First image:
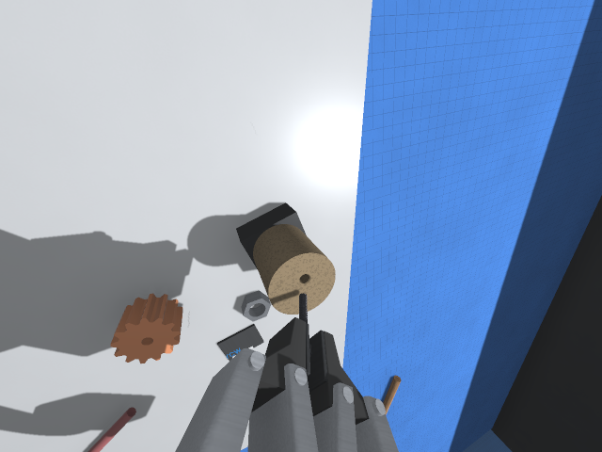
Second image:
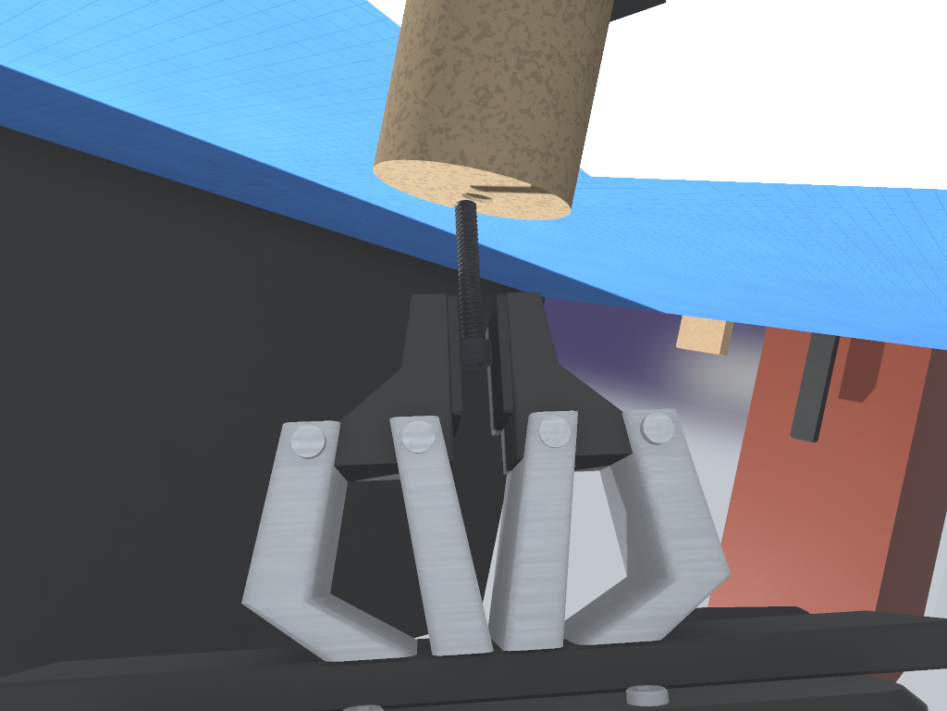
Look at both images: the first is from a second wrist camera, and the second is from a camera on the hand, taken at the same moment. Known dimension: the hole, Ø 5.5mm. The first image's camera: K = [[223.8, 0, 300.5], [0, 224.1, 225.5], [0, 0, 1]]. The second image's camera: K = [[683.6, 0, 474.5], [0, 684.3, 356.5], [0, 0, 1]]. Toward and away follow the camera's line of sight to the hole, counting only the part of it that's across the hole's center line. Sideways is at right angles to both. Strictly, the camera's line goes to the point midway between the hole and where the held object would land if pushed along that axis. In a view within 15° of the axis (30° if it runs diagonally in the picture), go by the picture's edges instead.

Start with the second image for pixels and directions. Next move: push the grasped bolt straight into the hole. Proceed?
Not yet. Swing the grasped bolt's tail end 13° left and 19° away from the camera, pivoting on its leading end. Shift the grasped bolt 2 mm right and 7 mm away from the camera. Then slide it straight in.
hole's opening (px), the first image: (304, 279)
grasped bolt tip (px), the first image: (303, 295)
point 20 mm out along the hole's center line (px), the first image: (322, 306)
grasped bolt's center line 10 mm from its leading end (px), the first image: (303, 312)
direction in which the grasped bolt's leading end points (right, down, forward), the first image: [0.00, -0.51, 0.86]
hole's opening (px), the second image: (478, 198)
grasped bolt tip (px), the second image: (465, 204)
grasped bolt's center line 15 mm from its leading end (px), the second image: (469, 282)
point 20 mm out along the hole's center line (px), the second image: (457, 302)
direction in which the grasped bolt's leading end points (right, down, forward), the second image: [-0.05, -0.96, 0.29]
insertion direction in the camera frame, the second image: [0.20, -0.98, -0.02]
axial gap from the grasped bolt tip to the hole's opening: 3 mm
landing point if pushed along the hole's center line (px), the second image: (468, 187)
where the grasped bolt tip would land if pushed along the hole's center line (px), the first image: (300, 291)
